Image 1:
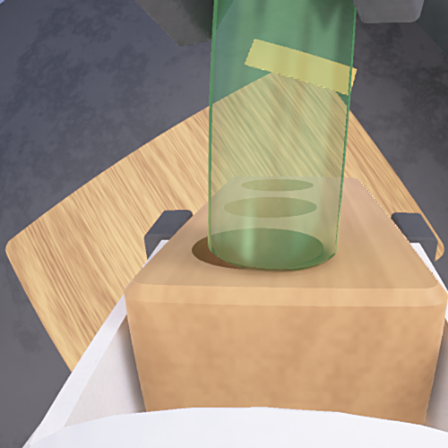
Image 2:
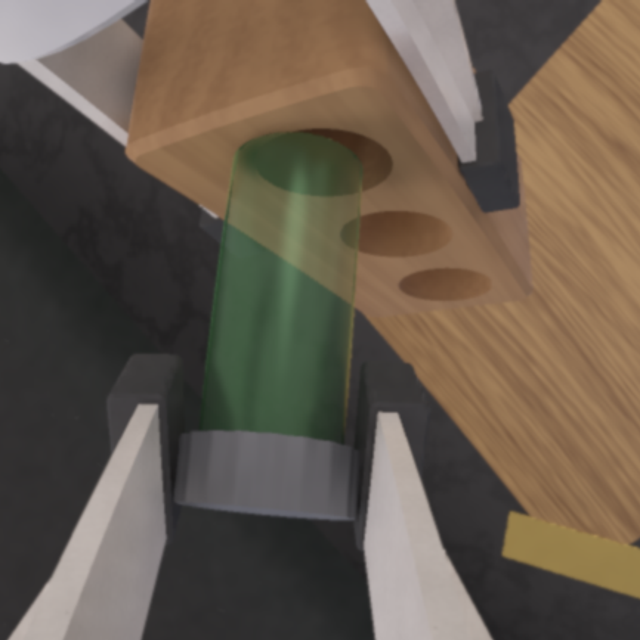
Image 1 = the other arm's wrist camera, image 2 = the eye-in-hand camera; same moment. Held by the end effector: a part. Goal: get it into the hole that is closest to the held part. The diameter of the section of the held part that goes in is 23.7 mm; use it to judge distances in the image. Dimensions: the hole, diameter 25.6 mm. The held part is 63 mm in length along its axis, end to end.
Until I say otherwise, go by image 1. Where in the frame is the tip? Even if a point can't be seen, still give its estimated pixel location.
[272, 248]
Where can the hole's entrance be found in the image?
[257, 245]
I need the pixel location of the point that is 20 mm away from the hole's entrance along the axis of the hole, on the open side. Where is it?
[256, 141]
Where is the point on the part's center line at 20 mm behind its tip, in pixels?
[277, 139]
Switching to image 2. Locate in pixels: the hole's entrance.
[323, 165]
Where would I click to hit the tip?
[298, 163]
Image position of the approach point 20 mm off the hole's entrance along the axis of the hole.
[322, 263]
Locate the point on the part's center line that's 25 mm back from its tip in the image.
[285, 288]
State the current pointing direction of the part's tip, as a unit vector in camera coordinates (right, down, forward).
[0.09, -0.98, 0.16]
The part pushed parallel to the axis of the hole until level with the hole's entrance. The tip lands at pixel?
[298, 159]
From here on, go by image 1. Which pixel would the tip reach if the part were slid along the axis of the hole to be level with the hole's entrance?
[272, 252]
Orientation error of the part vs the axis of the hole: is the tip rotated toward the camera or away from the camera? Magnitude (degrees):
2 deg away
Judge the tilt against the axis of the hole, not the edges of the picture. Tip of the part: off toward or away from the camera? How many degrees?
Away, 2°
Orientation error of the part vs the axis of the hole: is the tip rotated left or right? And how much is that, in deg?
3 deg left
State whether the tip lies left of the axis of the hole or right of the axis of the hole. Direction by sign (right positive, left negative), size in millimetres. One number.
2.8
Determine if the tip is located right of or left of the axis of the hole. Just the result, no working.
Right
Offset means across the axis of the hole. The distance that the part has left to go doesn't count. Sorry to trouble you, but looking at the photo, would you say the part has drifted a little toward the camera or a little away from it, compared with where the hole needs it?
toward
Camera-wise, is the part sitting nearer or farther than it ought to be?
nearer
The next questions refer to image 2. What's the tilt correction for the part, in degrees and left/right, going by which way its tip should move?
3° left
